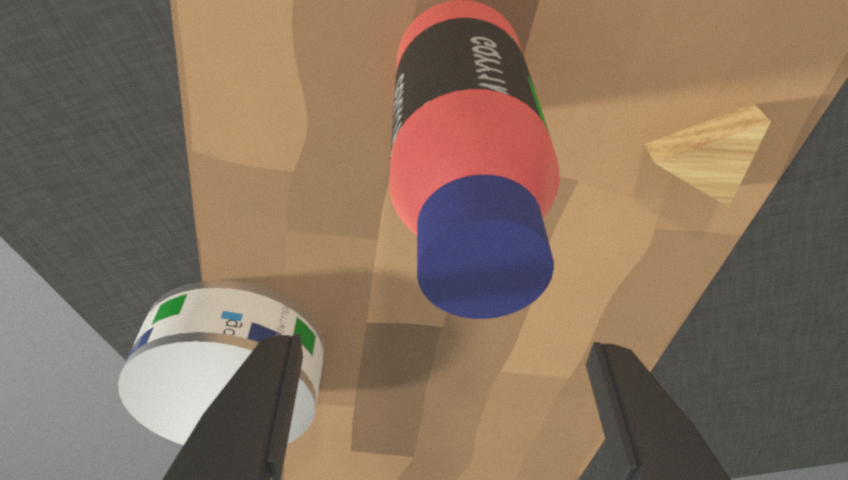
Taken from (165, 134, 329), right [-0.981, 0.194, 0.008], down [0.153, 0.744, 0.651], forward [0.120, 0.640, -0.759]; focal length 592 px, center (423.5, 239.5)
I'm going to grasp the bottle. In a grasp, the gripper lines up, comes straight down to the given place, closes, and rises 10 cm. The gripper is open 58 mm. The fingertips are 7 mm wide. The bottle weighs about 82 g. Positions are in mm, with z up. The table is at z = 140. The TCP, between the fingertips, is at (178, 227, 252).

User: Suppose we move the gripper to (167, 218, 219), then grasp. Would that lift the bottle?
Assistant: Yes.

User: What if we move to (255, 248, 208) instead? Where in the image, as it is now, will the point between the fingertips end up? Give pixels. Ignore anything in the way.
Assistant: (197, 306)
